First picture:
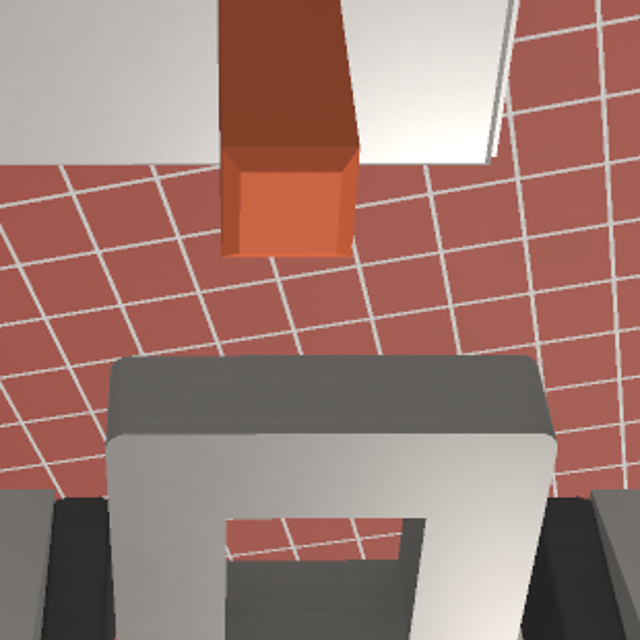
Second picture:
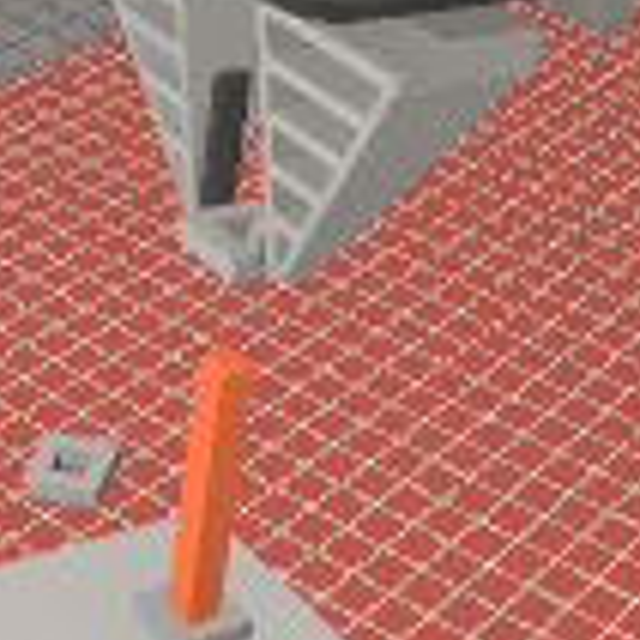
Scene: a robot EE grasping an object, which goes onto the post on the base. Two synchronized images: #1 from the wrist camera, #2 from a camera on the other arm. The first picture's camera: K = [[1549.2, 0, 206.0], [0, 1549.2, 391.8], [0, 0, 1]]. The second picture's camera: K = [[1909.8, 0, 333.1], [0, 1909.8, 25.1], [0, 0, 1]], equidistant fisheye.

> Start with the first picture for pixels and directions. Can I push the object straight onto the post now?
Yes. It's lined up and straight, so slide it straight on.
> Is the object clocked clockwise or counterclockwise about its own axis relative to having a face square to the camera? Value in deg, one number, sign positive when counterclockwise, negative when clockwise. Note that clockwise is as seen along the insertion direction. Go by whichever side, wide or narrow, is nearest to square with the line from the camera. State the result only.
-6
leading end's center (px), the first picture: (314, 499)
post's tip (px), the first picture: (289, 213)
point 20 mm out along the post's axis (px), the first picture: (311, 515)
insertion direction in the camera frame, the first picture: [0.00, -0.67, 0.74]
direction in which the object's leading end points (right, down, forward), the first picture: [-0.01, -0.67, 0.74]
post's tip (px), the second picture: (228, 357)
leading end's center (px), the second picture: (243, 253)
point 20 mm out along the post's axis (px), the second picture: (243, 247)
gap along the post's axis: 19.1 mm
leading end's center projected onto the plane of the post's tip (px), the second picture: (228, 358)
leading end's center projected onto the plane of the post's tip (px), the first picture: (293, 214)
